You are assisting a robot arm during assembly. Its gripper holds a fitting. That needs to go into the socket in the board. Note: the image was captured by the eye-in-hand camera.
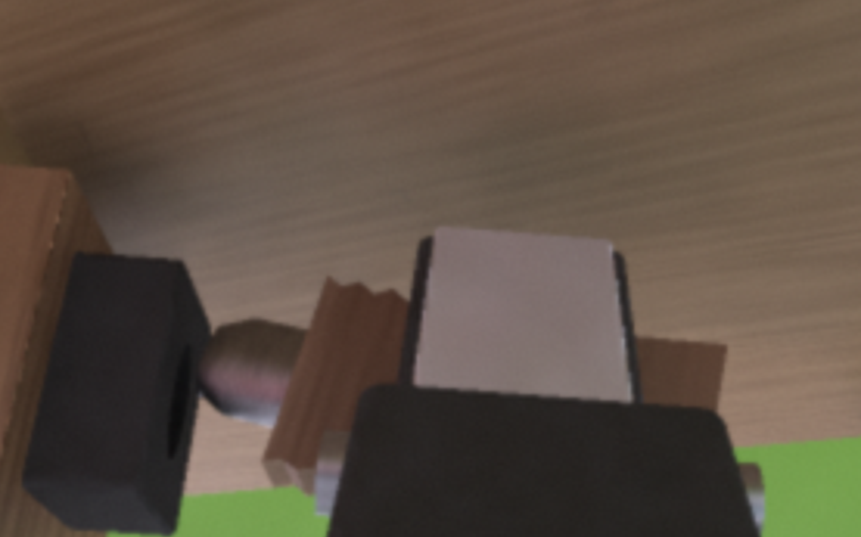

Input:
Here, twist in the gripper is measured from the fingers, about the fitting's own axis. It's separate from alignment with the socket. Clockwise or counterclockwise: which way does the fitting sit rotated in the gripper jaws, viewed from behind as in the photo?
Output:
Counterclockwise
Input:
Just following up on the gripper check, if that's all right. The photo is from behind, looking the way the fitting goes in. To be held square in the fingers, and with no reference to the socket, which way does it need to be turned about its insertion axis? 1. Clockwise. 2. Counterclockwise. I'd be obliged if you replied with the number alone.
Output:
1
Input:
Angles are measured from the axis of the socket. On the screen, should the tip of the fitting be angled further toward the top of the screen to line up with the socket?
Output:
No
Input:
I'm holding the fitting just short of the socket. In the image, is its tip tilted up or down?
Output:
Up
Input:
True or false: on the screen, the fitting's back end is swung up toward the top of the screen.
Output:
False
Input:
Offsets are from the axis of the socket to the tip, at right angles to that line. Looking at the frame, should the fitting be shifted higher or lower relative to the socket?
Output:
Lower
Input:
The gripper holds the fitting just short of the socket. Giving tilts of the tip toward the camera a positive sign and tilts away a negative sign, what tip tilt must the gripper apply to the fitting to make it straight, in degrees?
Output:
+7°
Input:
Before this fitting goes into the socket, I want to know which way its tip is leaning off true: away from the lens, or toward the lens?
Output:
Away from the lens
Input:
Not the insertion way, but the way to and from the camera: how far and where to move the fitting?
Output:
2.3 mm farther from the camera
